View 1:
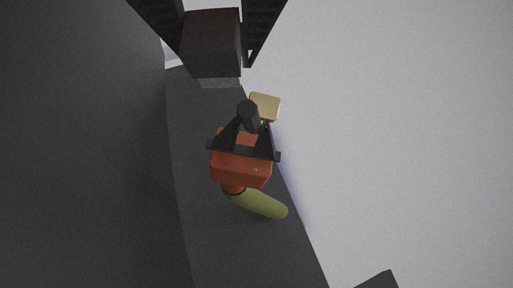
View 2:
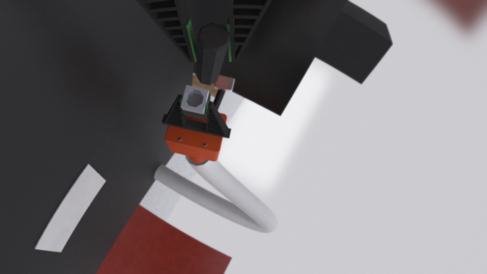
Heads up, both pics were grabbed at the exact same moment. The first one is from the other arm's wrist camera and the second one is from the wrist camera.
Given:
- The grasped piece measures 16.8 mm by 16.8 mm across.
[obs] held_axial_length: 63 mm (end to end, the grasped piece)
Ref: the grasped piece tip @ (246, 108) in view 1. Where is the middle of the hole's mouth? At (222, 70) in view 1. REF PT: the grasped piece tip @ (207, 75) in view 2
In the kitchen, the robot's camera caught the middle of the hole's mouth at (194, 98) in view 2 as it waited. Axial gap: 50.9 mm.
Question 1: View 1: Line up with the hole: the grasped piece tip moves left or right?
Left

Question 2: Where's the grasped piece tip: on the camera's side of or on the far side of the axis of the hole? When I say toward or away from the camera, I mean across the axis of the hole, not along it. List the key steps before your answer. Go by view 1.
View 1: leading end at (246, 108), hole at (222, 70)
View 2: leading end at (207, 75), hole at (194, 98)
Let g be the gap along the axis, d the offset away from view 1's camera, and s the offset to the right in view 1
s ≈ 9.9 mm
In view 1 it looks 35.5 mm out along the axis: 0.47 g - 0.88 d + 0.06 s = 35.5
In view 2 it looks 15.8 mm across the axis (right is positive): -0.74 d + 0.67 s = 15.8
Solving: g = 51.1 mm, d = -12.4 mm
Answer: Camera's side

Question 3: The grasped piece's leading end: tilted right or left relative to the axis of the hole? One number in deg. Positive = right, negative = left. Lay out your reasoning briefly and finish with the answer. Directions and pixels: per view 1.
Leading end at (246, 108)
50 mm back along its center line: (252, 123)
If it were straight, that would be at (249, 123)
The difference has a component of 3.1 px right
At about 0.98 px/mm, that's 3.1 / 0.98 = 3.2 mm
Its tail end leans asin(3.2 / 50) = 4° that way, so its leading end points left
Answer: -4

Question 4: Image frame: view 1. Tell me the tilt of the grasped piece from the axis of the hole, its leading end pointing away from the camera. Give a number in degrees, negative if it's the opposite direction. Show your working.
Leading end at (246, 108)
50 mm back along its center line: (252, 123)
If it were straight, that would be at (249, 123)
The difference has a component of 1.5 px towards the camera
At about 0.95 px/mm, that's 1.5 / 0.95 = 1.6 mm
Its tail end leans asin(1.6 / 50) = 2° that way, so its leading end points away from the camera
Answer: 2
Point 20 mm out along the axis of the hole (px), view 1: (226, 83)
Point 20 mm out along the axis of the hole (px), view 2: (192, 93)
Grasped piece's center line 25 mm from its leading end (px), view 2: (209, 62)
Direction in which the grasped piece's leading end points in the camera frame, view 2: [-0.20, 0.07, 0.98]
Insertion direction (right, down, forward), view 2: [-0.13, 0.07, 0.99]
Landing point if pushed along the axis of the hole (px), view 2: (209, 91)
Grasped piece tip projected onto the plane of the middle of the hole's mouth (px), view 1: (242, 83)

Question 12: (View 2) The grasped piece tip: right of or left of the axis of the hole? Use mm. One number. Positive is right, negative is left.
14.4

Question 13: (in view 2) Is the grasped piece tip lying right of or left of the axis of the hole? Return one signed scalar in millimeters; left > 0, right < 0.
-14.4
